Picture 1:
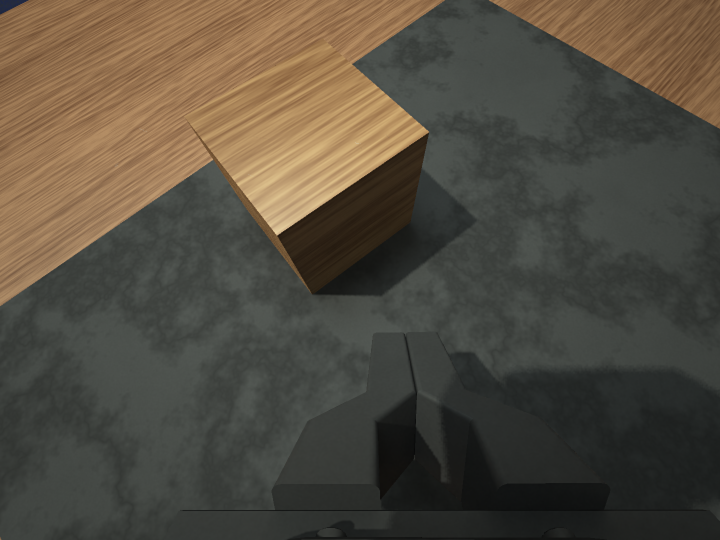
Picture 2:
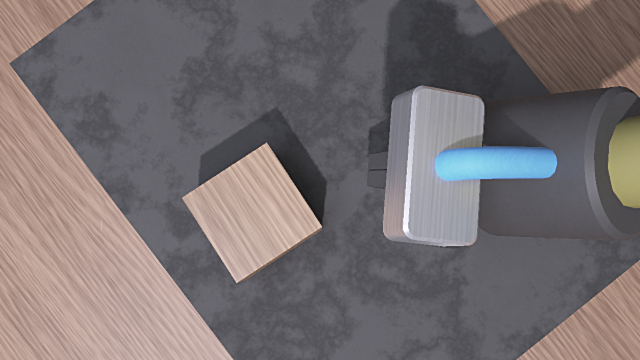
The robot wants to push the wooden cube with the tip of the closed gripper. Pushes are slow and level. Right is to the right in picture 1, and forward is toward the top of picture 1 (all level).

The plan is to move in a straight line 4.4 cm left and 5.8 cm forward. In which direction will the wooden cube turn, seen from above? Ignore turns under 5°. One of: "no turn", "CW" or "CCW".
CW

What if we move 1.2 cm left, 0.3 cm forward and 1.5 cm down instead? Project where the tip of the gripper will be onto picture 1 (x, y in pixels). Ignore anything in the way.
(368, 360)

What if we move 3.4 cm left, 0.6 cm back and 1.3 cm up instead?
(286, 384)
